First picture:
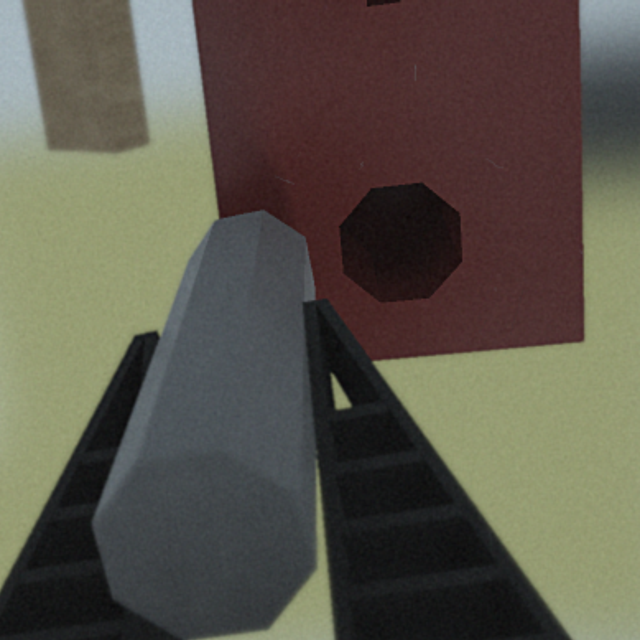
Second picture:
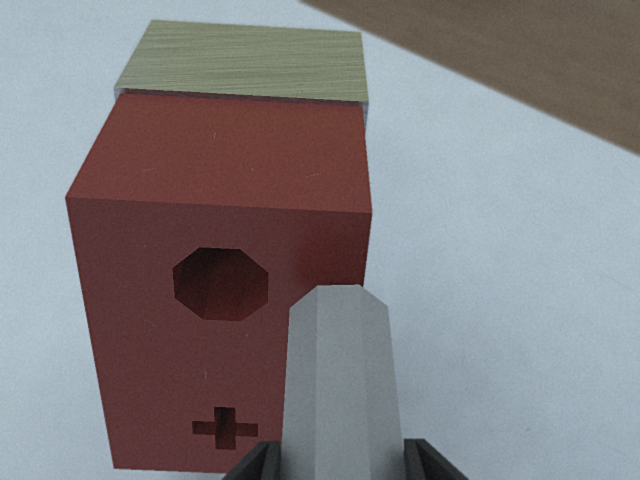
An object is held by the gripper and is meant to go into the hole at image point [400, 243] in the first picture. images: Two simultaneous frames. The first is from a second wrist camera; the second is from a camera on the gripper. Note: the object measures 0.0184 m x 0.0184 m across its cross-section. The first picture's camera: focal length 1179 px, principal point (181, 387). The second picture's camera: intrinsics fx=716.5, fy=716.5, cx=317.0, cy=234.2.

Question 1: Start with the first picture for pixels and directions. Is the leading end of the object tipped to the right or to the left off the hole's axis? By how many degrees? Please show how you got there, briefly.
Leading end at (251, 271)
50 mm back along its center line: (231, 389)
If it were straight, that would be at (231, 389)
The difference has a component of 0.0 px to the left
At about 8.62 px/mm, that's 0.0 / 8.62 = 0.0 mm
Its back end leans asin(0.0 / 50) = 0° that way
Final answer: 0°

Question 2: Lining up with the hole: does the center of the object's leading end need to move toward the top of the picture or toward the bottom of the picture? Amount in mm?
up, 2.9 mm

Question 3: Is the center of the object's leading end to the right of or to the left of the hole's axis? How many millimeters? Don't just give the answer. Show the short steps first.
Leading end at (251, 271), hole at (400, 243)
Gap along the axis ≈ 8.1 mm
Pushed straight in, it lands at (253, 257)
Its miss has a component of 146.4 px to the left
Scale that way ≈ 6.28 px/mm
Offset = 146.4 / 6.28 = 23.3 mm
Final answer: left, 23.3 mm
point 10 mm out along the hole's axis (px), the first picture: (405, 260)
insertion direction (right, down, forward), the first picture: [0.10, -0.36, 0.93]
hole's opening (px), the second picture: (221, 285)
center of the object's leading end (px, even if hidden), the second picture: (339, 320)
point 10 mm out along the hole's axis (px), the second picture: (214, 320)
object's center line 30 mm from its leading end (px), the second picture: (342, 451)
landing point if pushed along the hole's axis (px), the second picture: (338, 292)
